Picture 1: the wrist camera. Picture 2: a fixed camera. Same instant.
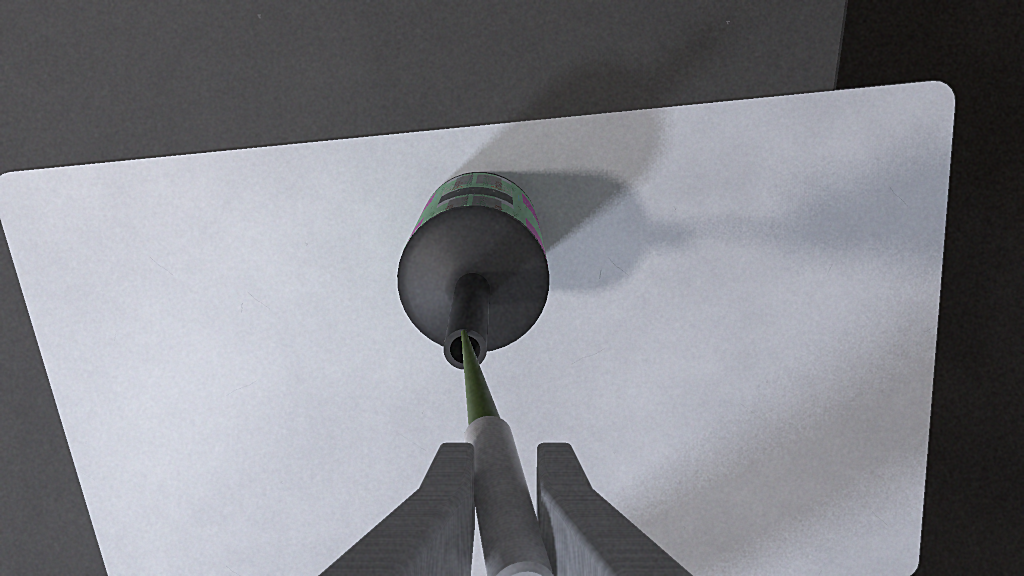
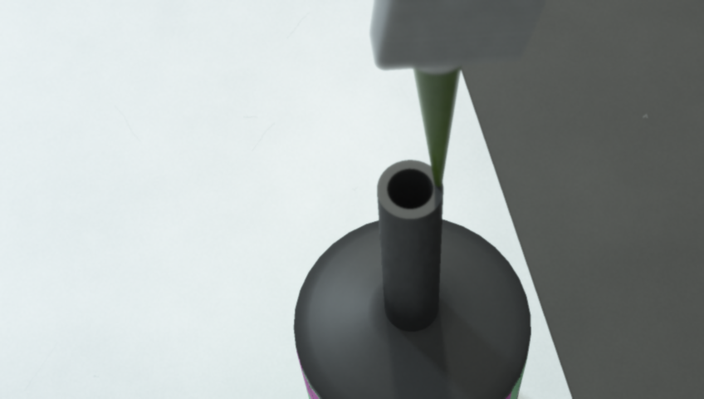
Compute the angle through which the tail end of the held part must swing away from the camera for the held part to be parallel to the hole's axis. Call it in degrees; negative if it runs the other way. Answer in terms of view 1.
-1
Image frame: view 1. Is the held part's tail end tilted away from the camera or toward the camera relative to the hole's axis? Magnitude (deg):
Away, 1°
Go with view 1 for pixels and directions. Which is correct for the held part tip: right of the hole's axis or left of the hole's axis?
Left
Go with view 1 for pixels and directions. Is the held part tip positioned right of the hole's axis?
No
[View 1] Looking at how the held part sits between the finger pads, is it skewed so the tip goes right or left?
Left
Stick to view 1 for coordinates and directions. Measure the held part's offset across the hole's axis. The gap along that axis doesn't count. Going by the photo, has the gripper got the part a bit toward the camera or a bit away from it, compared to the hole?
A bit toward the camera, 5 mm.
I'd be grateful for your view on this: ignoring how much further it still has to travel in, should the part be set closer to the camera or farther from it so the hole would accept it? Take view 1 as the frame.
farther
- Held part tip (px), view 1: (463, 332)
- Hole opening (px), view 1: (465, 349)
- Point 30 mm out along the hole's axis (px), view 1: (459, 397)
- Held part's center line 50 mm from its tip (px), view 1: (485, 425)
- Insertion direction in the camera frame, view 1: [-0.01, -0.30, 0.95]
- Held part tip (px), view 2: (438, 182)
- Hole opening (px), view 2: (410, 188)
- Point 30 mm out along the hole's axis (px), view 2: (409, 97)
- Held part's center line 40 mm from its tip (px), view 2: (437, 87)
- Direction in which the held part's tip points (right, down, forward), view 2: [0.07, 0.33, 0.94]
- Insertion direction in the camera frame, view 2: [0.05, 0.46, 0.88]
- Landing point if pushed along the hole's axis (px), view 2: (438, 183)
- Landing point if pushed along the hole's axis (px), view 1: (463, 332)
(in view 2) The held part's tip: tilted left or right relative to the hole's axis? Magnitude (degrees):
Right, 1°
